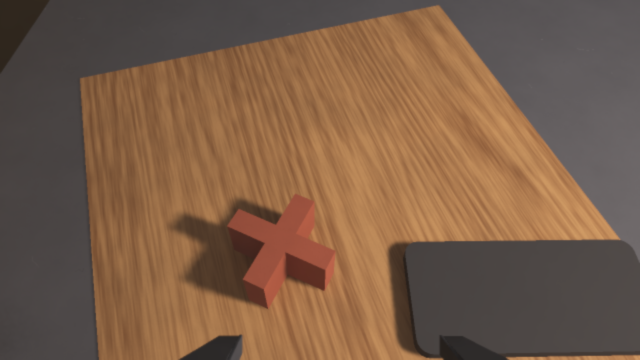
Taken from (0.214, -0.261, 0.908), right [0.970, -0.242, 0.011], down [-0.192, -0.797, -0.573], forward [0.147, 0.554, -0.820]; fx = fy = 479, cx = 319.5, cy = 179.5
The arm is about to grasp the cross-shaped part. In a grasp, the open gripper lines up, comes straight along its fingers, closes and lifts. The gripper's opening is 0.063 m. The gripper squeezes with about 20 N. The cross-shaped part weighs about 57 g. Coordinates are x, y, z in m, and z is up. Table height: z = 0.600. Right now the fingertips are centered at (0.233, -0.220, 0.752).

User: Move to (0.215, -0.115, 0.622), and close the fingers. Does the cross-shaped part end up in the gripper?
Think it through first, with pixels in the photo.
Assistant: Open fingertips: (216, 251) and (311, 251)
Their height above the table: 0.022 m
Way in: a finger hits the cross-shaped part at (312, 260).
Answer: No
